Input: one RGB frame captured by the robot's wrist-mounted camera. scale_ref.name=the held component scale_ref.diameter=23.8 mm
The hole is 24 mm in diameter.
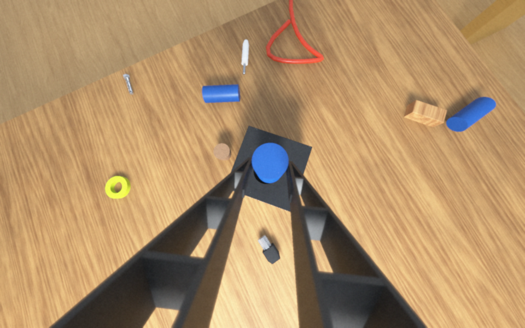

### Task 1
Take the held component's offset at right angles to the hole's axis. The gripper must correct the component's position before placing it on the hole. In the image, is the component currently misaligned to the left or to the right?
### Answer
To the right
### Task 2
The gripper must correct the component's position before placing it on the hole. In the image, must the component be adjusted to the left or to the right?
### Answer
To the left
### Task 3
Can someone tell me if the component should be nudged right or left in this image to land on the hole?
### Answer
It should be nudged left.
